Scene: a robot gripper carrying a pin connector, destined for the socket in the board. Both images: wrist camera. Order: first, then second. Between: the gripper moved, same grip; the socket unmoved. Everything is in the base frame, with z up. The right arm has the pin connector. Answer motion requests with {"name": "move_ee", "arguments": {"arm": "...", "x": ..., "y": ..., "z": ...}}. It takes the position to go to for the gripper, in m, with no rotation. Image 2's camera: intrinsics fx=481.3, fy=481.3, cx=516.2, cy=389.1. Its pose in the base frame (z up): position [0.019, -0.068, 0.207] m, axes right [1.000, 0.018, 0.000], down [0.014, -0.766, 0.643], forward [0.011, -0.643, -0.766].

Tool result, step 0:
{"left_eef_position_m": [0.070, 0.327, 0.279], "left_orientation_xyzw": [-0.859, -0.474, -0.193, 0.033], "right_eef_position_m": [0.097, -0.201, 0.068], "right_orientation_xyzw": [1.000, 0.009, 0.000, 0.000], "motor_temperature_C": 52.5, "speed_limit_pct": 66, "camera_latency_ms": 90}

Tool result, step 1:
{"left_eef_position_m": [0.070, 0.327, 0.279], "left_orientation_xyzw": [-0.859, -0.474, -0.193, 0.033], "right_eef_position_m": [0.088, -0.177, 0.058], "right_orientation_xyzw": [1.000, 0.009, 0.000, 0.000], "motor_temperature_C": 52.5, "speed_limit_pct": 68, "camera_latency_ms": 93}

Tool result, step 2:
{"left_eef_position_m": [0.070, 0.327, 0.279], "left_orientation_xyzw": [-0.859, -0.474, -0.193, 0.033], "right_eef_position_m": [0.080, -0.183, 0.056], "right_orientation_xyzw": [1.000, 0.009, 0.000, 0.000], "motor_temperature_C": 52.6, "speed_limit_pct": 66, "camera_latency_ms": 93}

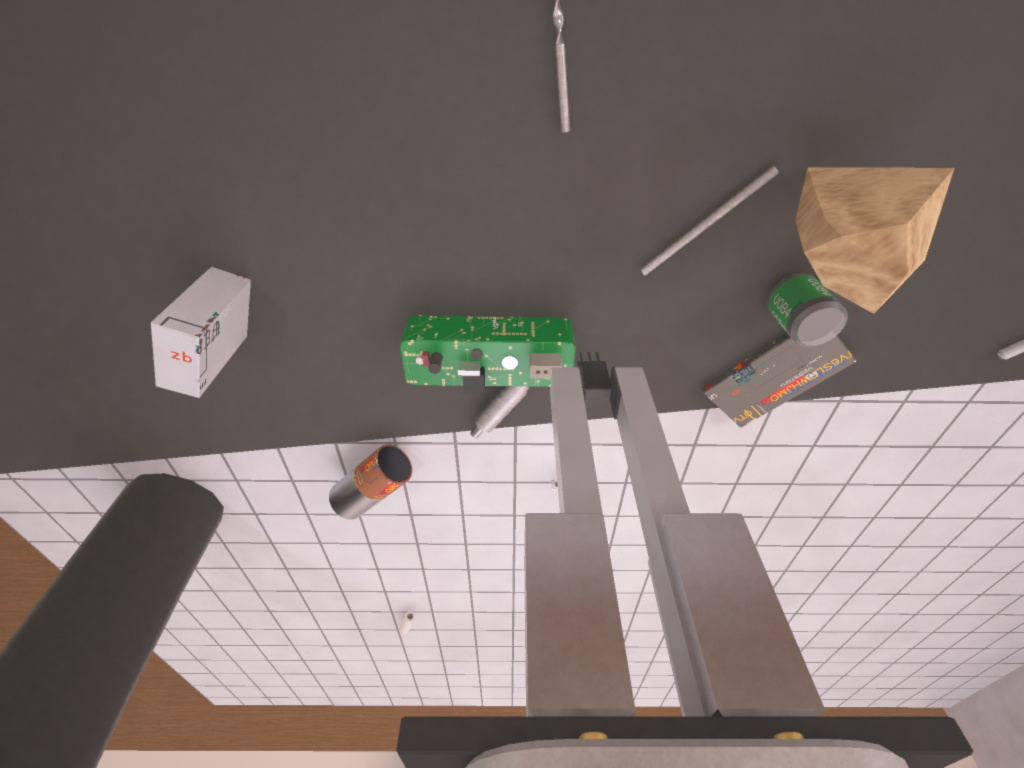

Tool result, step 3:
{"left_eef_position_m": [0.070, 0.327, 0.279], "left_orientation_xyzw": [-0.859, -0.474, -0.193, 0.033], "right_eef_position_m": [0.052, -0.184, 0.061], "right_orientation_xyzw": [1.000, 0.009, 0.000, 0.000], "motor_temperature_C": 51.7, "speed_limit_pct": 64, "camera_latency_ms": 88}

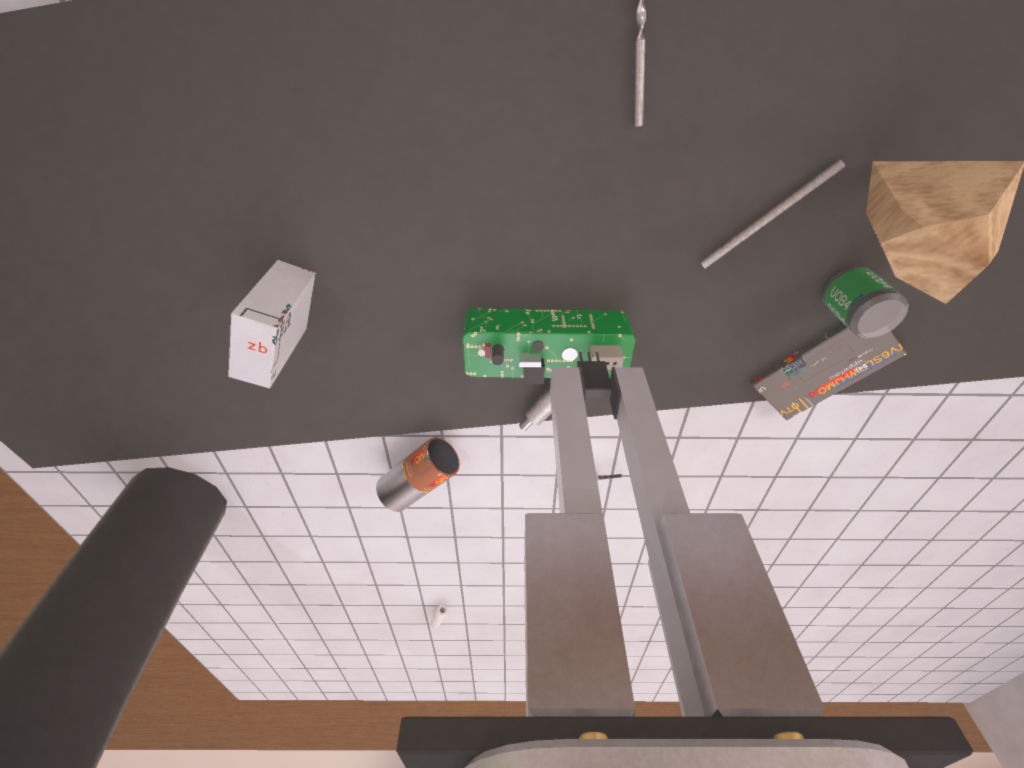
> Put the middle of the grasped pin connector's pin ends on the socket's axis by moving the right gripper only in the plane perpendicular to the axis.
{"name": "move_ee", "arguments": {"arm": "right", "x": 0.063, "y": -0.197, "z": 0.061}}
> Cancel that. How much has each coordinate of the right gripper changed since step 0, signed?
[-0.045, 0.017, -0.007]
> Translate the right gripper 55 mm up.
{"name": "move_ee", "arguments": {"arm": "right", "x": 0.052, "y": -0.184, "z": 0.116}}
